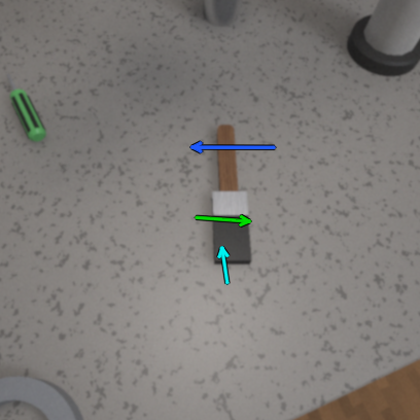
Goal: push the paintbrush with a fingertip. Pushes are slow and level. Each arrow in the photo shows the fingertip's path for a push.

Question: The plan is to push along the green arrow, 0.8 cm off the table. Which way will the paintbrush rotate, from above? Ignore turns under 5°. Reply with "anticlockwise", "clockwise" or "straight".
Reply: anticlockwise
